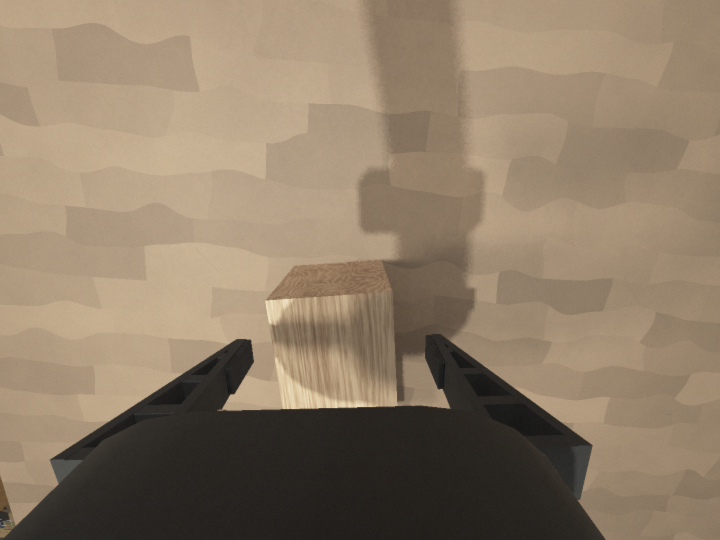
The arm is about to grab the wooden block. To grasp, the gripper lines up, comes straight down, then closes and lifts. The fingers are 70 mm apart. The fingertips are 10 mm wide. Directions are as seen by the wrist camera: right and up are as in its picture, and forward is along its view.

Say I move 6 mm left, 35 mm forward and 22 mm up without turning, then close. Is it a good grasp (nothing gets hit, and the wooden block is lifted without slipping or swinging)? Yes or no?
Yes

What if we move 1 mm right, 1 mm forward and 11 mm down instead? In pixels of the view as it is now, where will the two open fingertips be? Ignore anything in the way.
(255, 375) and (425, 371)

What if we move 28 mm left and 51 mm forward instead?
(237, 326) and (358, 323)
